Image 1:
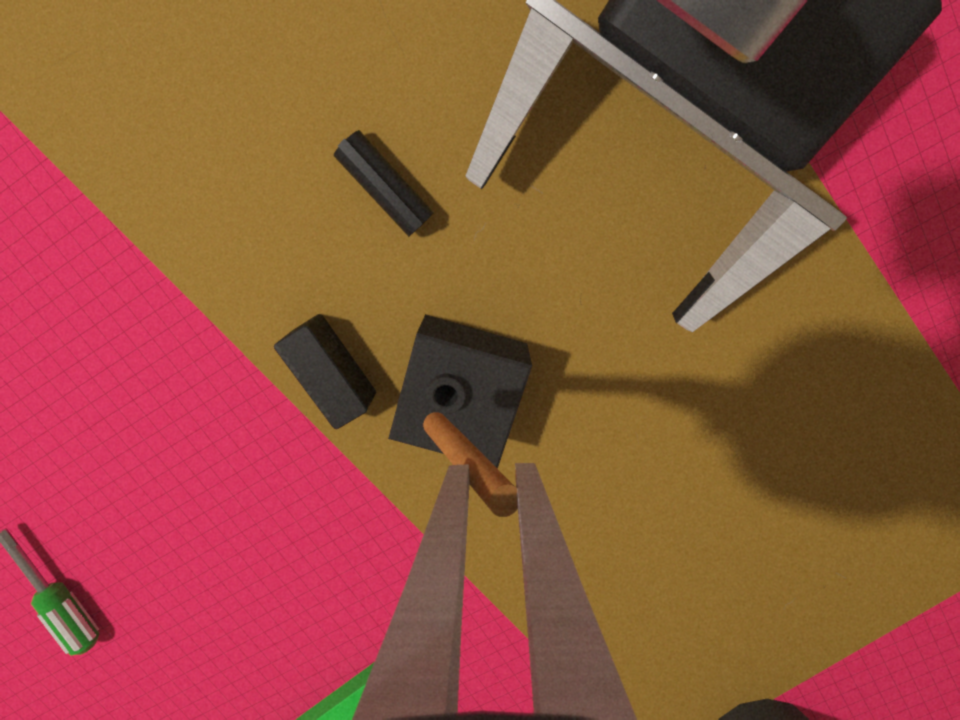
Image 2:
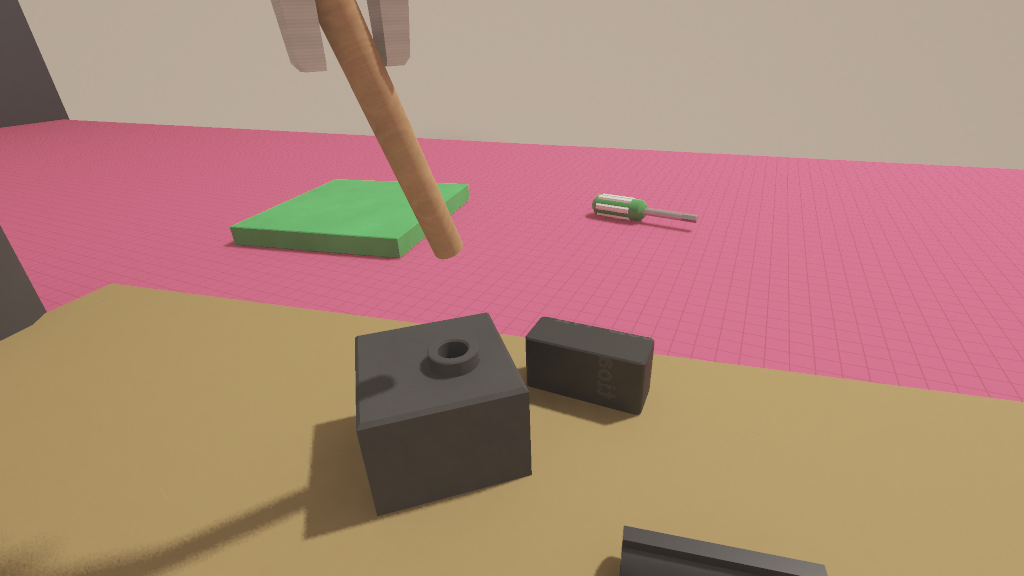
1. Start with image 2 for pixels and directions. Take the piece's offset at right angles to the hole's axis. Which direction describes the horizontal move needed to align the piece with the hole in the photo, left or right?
Left
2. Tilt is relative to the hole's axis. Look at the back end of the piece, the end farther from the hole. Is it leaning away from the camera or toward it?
Toward it
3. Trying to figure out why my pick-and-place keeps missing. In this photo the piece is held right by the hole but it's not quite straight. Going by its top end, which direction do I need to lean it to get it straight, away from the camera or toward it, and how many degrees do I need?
Away from the camera, 14°
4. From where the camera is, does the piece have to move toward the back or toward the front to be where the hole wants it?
back
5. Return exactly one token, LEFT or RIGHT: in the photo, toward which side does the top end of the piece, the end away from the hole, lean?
LEFT
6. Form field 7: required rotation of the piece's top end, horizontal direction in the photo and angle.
Right, 16°
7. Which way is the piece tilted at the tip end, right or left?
Right
